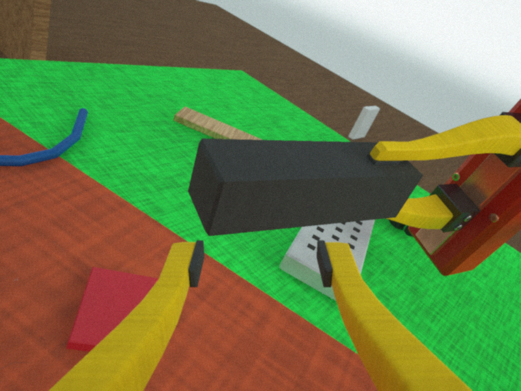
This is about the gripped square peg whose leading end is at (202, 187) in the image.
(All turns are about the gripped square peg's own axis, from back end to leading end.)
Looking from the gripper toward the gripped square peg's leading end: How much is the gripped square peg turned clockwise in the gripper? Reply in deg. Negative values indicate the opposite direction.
7
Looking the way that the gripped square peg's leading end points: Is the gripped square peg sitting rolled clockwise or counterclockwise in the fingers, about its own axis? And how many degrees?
Clockwise, 7°
